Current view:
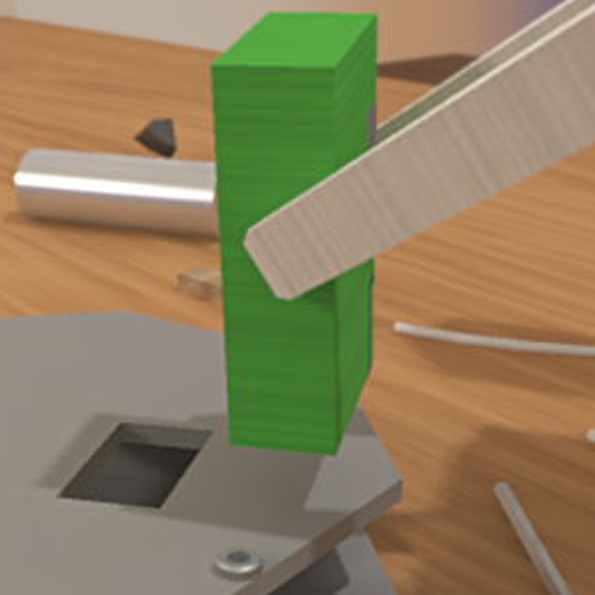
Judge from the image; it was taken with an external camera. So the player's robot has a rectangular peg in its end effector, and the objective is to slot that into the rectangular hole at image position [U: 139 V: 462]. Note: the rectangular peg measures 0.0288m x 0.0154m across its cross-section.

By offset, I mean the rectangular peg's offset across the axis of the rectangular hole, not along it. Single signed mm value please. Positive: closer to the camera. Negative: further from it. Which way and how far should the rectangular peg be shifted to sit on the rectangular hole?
-8.9

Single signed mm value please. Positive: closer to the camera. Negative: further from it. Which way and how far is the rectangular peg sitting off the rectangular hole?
8.9

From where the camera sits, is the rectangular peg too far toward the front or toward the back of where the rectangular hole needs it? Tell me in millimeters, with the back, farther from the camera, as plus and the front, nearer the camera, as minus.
-8.9 mm

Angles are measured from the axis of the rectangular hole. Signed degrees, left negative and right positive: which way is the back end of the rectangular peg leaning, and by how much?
-2°

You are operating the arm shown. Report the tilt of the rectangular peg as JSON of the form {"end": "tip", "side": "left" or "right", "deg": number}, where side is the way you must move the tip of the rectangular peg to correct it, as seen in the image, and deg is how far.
{"end": "tip", "side": "left", "deg": 2}

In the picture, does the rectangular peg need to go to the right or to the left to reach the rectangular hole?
It needs to go to the left.

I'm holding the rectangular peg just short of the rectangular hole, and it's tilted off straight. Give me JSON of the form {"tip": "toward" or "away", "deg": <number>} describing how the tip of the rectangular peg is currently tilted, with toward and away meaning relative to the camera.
{"tip": "away", "deg": 6}
